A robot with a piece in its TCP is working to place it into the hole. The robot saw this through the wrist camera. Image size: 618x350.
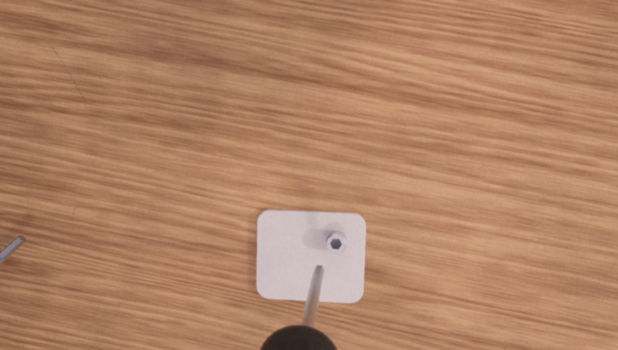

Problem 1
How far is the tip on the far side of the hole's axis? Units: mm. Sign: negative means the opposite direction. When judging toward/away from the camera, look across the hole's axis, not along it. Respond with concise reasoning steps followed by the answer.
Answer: Tip at (319, 269), hole at (335, 244)
Gap along the axis ≈ 10.8 mm
Pushed straight in, it lands at (321, 259)
Its miss has a component of 18.0 px to the far side
Scale that way ≈ 2.8 px/mm
Offset = 18.0 / 2.8 = 6.4 mm
Answer: 6.4

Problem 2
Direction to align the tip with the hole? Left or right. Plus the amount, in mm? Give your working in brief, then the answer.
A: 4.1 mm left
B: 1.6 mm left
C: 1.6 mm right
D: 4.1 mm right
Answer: Tip at (319, 269), hole at (335, 244)
Gap along the axis ≈ 10.8 mm
Pushed straight in, it lands at (321, 259)
Its miss has a component of 11.9 px left
Scale that way ≈ 2.89 px/mm
Offset = 11.9 / 2.89 = 4.1 mm
Answer: D

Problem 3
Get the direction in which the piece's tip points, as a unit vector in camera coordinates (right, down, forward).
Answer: [0.09, -0.13, 0.99]

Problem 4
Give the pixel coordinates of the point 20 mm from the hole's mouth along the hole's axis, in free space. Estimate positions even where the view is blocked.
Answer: (333, 261)

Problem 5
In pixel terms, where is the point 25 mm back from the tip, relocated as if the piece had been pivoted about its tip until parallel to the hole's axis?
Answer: (313, 297)

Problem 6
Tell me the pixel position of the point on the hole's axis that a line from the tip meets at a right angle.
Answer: (334, 252)

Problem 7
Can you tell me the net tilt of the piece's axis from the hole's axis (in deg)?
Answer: 0 degrees
